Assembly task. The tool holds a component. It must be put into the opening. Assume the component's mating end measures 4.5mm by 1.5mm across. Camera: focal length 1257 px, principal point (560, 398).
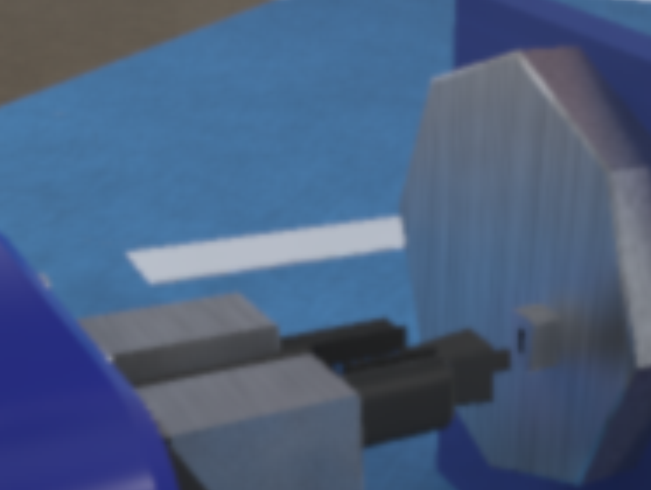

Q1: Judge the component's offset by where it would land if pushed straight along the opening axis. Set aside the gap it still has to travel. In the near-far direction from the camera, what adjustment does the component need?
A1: Move it nearer the camera.
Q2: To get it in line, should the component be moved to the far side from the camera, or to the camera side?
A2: To the camera side, 2.1 mm.
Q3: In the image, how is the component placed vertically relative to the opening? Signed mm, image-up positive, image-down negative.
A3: -3.0 mm
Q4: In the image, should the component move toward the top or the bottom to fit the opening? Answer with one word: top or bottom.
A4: top
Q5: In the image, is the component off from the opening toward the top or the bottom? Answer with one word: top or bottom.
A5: bottom
